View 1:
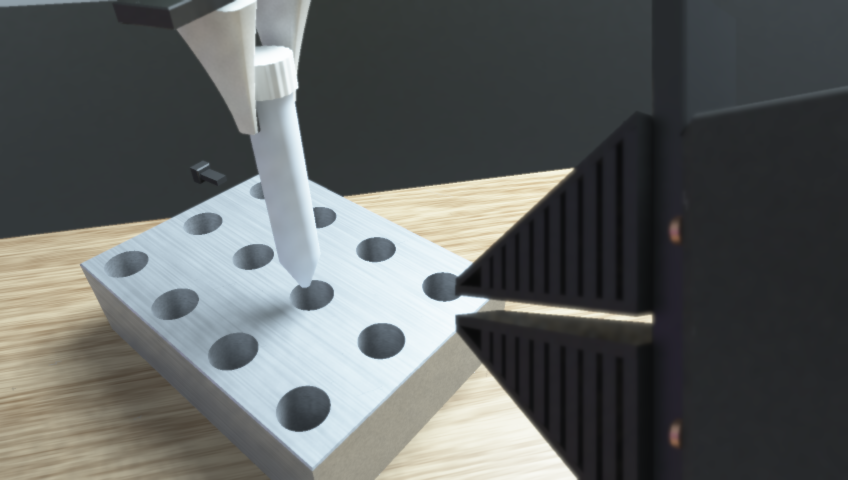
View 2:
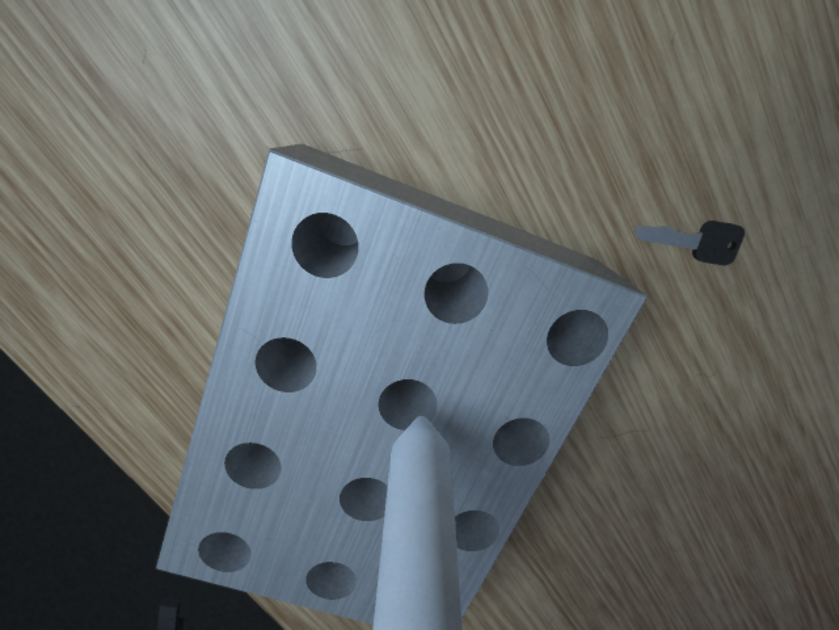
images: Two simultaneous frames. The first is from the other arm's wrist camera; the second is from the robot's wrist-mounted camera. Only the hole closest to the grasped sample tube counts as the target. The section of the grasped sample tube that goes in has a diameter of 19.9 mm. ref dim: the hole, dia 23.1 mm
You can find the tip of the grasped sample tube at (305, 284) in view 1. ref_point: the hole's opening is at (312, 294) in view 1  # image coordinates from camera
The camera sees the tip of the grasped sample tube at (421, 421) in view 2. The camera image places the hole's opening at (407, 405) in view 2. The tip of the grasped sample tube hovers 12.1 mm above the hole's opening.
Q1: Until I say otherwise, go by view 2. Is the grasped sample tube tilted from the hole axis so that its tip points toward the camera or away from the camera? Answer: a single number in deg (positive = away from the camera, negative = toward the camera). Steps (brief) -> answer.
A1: If it were straight, the grasped sample tube would be seen about 33° from end-on
It's seen about 36° from end-on
Its tail end leans 36 - 33 = 3° away from the camera, so its tip points toward the camera
Answer: -3
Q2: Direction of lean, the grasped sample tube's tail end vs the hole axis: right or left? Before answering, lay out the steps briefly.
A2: Tip at (421, 421)
50 mm back along its center line: (419, 533)
If it were straight, that would be at (425, 526)
The difference has a component of 6.2 px left
At about 3.67 px/mm, that's 6.2 / 3.67 = 1.7 mm
Its tail end leans asin(1.7 / 50) = 2° that way, so its tip points right
Answer: left
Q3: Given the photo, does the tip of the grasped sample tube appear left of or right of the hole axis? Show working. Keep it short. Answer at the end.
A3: Tip at (421, 421), hole at (407, 405)
Gap along the axis ≈ 12.1 mm
Pushed straight in, it lands at (420, 404)
Its miss has a component of 13.0 px right
Scale that way ≈ 2.56 px/mm
Offset = 13.0 / 2.56 = 5.1 mm
Answer: right
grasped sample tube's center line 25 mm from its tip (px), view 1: (297, 244)
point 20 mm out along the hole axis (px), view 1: (307, 266)
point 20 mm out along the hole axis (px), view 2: (407, 435)
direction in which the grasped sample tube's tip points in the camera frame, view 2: [0.02, -0.39, 0.92]
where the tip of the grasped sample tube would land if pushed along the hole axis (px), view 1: (308, 301)
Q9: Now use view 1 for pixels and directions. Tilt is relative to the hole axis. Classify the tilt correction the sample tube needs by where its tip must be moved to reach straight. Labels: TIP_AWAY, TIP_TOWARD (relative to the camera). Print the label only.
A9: TIP_AWAY
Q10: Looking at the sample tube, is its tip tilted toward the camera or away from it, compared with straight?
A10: toward
